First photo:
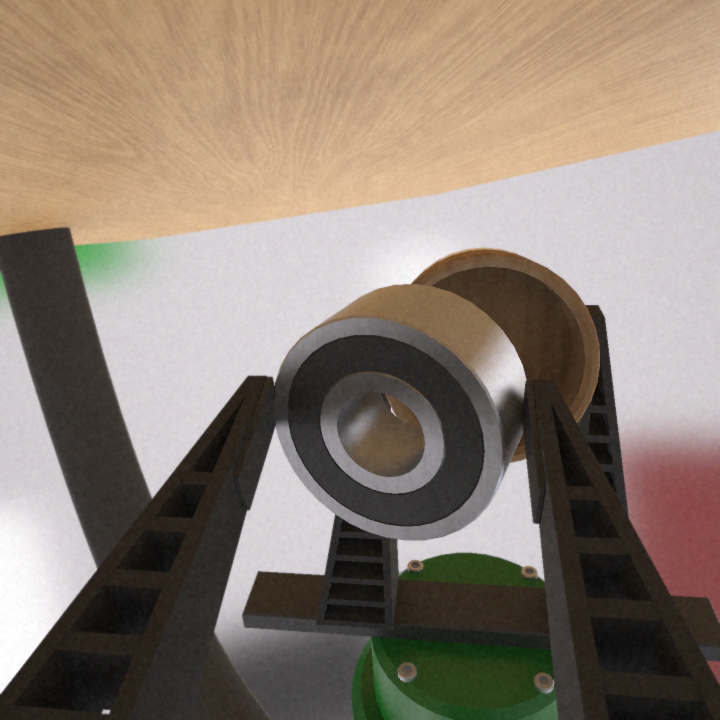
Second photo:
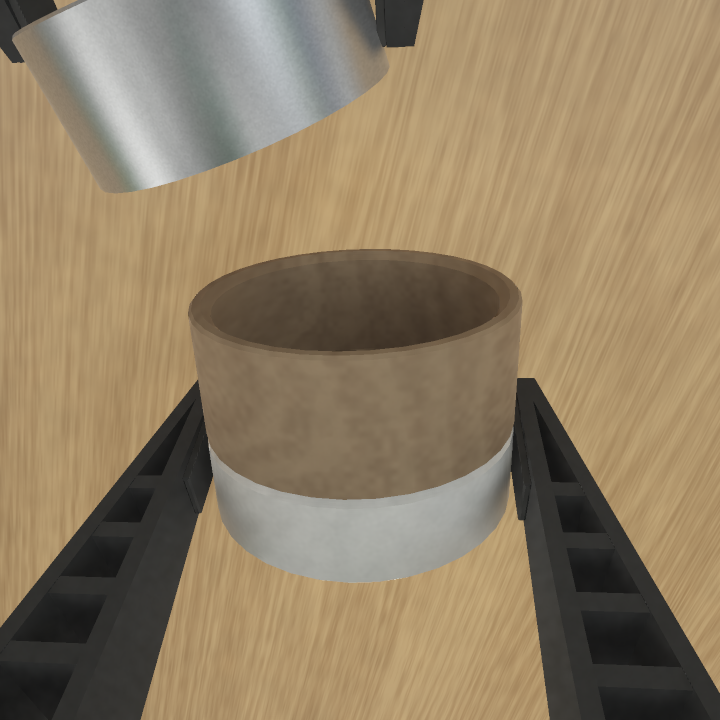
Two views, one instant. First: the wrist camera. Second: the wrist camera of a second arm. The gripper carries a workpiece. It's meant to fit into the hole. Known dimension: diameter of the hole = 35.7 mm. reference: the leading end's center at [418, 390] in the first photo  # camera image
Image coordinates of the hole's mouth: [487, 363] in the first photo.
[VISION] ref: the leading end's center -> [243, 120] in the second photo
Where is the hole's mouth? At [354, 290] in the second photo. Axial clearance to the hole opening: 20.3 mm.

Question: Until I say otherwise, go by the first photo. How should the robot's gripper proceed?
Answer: Tilt the workpiece's rear end 17° right and 10° up in the image, pivoting on its leading end. Move the workpiece 12 mm right. Then guide it straight in.
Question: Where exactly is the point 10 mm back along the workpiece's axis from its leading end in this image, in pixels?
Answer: [394, 417]
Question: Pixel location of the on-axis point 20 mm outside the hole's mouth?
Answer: [493, 389]
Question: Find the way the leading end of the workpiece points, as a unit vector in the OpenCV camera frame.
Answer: [0.41, -0.36, 0.84]
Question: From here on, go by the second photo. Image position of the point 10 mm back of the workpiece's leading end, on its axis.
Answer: [202, 27]
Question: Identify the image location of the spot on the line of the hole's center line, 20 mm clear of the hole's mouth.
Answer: [347, 120]
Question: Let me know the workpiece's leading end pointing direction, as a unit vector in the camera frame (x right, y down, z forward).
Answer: [0.33, 0.78, 0.52]
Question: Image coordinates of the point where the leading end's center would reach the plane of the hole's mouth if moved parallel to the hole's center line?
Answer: [261, 291]
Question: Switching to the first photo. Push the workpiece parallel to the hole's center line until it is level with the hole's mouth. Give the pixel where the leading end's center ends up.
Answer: [423, 363]
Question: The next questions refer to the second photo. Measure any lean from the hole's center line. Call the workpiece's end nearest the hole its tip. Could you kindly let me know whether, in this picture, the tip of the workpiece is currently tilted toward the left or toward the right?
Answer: The tip is tilted toward the right.
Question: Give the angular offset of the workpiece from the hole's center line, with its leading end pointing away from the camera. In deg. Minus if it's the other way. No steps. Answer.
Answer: 7
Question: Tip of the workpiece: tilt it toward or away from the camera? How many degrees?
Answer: Toward, 7°
